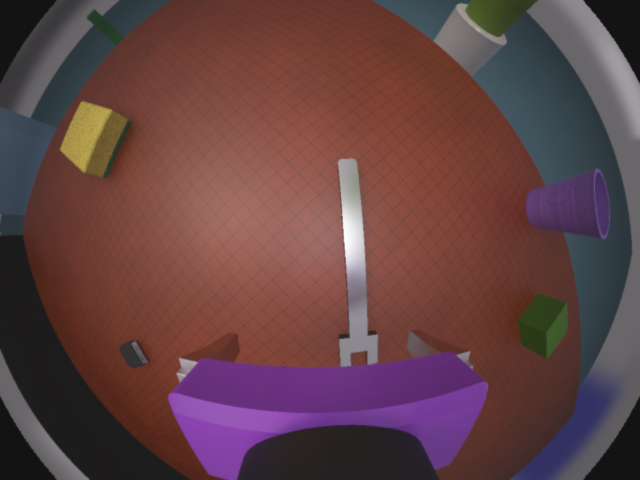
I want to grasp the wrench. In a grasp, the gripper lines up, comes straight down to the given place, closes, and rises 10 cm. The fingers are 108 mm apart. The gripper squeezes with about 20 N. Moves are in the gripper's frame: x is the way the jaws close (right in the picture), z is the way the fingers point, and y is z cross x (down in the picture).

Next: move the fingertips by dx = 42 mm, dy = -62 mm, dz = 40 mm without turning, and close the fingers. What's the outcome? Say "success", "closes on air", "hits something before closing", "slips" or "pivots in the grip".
success
